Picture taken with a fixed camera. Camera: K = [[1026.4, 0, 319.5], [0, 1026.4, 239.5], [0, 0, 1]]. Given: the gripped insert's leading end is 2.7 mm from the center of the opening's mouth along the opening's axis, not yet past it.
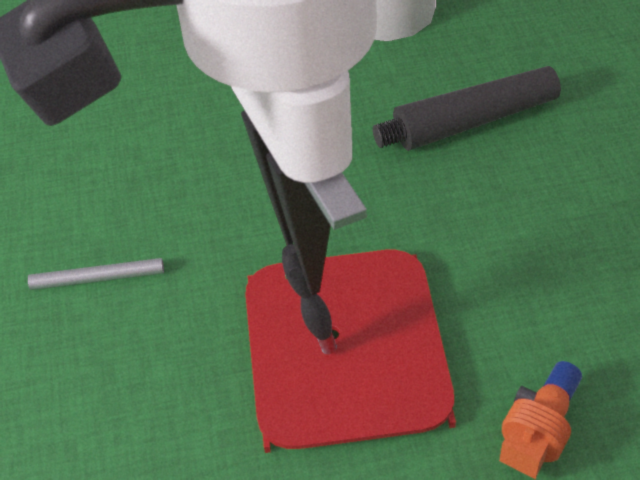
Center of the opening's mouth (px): x=331, y=332
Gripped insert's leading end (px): x=329, y=348
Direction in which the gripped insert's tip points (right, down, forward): [0.27, 0.71, 0.65]
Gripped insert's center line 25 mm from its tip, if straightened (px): x=327, y=321
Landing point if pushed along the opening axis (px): x=330, y=351
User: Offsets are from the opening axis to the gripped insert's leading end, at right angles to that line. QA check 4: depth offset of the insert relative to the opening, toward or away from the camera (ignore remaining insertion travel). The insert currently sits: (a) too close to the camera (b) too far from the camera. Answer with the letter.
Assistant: a
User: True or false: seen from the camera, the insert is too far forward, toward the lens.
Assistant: True
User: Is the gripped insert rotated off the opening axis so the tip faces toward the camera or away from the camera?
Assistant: Toward
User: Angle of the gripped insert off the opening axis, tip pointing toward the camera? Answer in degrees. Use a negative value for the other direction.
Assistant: 8
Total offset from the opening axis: 12.1 mm
